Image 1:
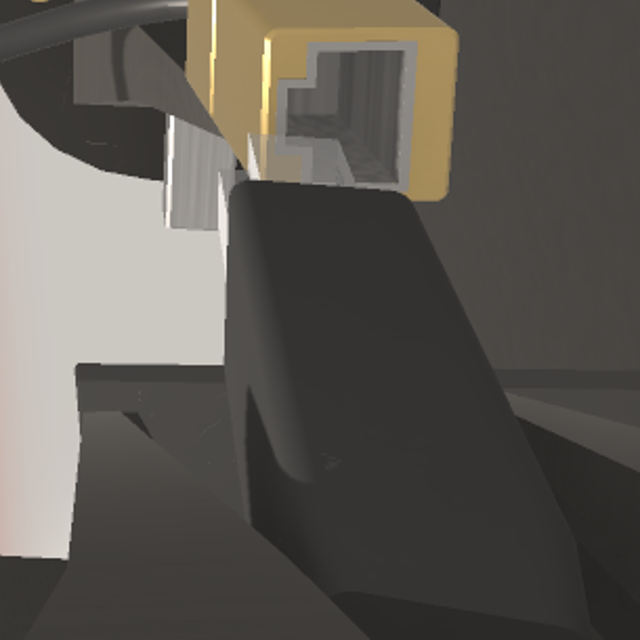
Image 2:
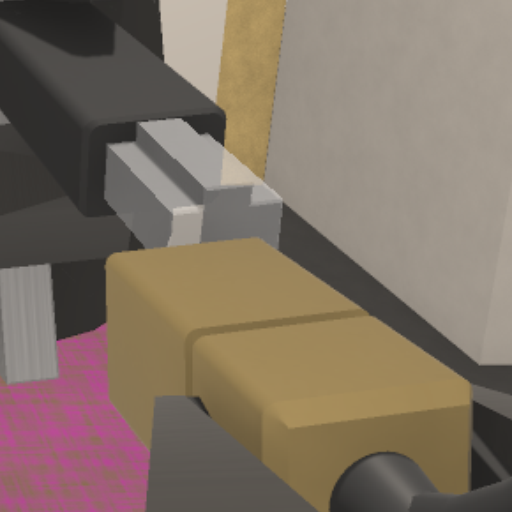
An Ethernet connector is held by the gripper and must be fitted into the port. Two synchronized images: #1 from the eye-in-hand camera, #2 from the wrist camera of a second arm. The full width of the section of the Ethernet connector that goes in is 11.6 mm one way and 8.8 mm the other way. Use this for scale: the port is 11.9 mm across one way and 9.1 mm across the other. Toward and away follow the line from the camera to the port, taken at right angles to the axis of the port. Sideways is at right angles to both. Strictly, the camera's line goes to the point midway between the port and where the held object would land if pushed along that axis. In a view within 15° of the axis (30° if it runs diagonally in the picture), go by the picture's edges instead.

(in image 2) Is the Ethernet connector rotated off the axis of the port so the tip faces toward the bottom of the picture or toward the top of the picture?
down
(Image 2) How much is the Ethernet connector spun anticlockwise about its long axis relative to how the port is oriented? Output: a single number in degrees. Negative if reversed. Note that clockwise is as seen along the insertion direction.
0
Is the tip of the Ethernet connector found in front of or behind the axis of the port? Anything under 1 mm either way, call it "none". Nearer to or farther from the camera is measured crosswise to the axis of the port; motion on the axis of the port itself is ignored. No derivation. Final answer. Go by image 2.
none
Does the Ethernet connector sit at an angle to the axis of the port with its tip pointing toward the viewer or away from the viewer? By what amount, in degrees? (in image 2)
8 degrees away
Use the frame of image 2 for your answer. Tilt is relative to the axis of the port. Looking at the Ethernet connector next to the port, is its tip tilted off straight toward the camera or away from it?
Its tip is tilted off away from the camera.
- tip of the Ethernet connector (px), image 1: [290, 200]
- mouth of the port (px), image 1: [358, 117]
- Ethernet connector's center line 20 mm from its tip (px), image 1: [325, 322]
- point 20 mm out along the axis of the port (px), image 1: [461, 230]
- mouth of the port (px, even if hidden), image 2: [185, 320]
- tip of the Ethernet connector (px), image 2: [225, 236]
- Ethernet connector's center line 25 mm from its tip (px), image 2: [116, 126]
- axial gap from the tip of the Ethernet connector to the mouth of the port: 4 mm
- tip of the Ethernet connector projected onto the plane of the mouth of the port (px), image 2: [244, 250]
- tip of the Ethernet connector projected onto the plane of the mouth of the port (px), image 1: [277, 182]
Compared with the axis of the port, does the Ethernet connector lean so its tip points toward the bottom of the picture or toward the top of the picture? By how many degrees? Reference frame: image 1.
0 degrees
